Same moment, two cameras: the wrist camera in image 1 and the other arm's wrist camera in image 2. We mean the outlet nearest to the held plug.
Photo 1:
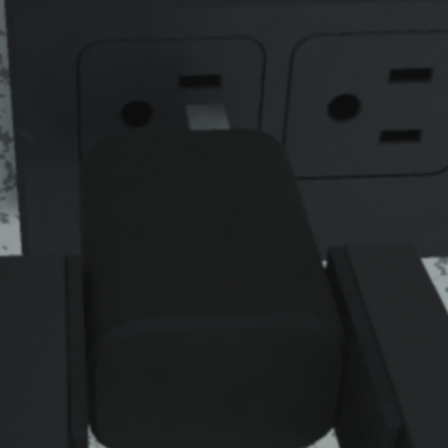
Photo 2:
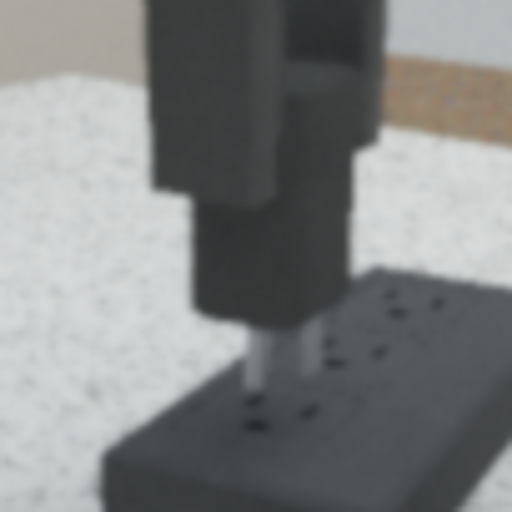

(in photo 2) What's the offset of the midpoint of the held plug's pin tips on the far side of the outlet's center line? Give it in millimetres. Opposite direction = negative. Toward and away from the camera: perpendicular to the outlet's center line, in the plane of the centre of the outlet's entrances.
-0.2
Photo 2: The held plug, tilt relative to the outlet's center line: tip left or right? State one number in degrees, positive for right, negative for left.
0
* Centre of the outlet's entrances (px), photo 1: x=169, y=114
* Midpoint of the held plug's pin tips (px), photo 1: x=173, y=140
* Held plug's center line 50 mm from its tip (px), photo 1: x=207, y=339
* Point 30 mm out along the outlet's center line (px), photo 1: x=186, y=214
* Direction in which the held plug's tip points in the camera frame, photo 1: [-0.03, -0.58, 0.82]
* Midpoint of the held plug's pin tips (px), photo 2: x=271, y=376
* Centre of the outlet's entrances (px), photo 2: x=270, y=414
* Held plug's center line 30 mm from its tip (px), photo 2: x=273, y=231
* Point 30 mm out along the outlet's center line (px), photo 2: x=272, y=271
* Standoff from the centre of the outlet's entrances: 8.2 mm
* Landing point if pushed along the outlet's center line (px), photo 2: x=270, y=414
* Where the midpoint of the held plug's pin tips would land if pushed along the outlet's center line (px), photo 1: x=169, y=115
